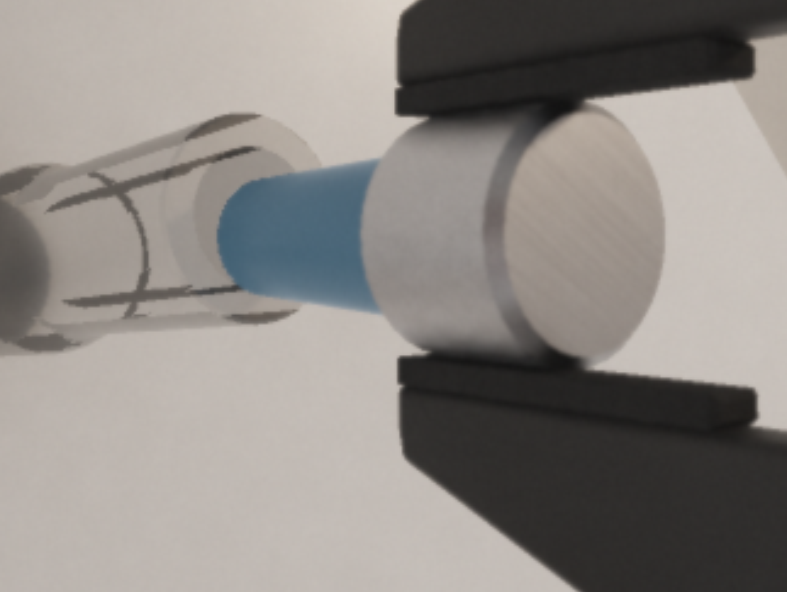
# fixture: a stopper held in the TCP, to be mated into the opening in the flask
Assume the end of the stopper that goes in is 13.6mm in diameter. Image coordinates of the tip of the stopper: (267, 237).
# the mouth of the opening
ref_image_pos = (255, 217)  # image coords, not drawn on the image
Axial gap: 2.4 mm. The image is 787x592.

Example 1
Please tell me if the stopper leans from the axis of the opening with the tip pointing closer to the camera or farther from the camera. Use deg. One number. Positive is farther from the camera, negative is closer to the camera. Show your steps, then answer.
If it were straight, the stopper would be seen about 35° from end-on
It's seen about 34° from end-on
Its back end leans 35 - 34 = 1° closer to the camera, so its tip points farther from the camera
Answer: +1
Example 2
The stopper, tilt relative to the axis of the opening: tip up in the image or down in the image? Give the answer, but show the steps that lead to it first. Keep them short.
Tip at (267, 237)
30 mm back along its center line: (488, 235)
If it were straight, that would be at (488, 199)
The difference has a component of 35.2 px down in the image
At about 13.07 px/mm, that's 35.2 / 13.07 = 2.7 mm
Its back end leans asin(2.7 / 30) = 5° that way, so its tip points up in the image
Answer: Up
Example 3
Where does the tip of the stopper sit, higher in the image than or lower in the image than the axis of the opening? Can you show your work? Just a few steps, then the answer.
Tip at (267, 237), opening at (255, 217)
Gap along the axis ≈ 2.4 mm
Pushed straight in, it lands at (253, 239)
Its miss has a component of 21.5 px down in the image
Scale that way ≈ 10.07 px/mm
Offset = 21.5 / 10.07 = 2.1 mm
Answer: Lower
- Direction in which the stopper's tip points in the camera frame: [-0.60, 0.00, 0.80]
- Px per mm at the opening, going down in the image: 10.1
